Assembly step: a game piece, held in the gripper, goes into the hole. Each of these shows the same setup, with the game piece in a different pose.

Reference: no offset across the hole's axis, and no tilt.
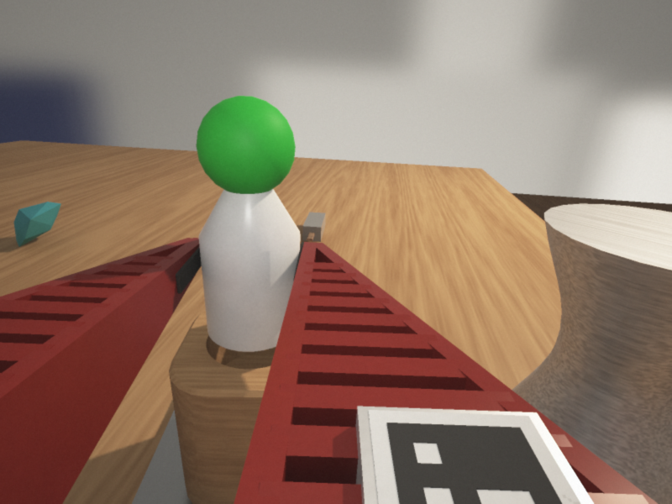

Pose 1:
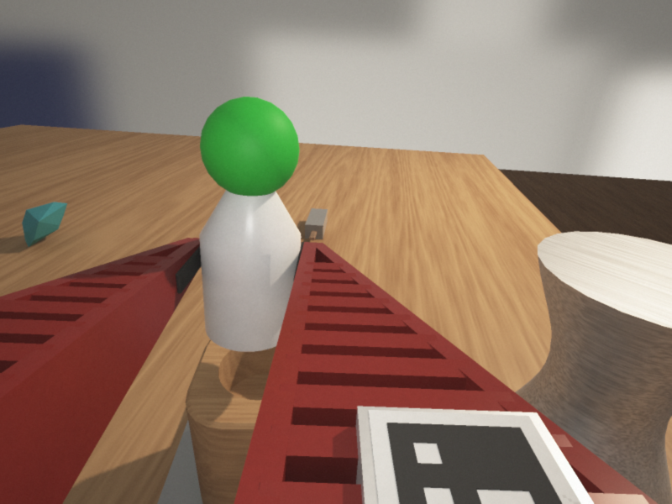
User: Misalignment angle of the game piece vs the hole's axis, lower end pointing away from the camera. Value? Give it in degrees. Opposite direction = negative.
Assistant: -2

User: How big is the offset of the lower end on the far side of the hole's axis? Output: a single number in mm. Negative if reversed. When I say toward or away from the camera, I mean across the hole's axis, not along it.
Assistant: -1.6

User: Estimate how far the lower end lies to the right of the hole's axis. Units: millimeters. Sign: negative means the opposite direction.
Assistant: -2.6

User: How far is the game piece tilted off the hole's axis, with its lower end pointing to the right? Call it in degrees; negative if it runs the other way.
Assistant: -3
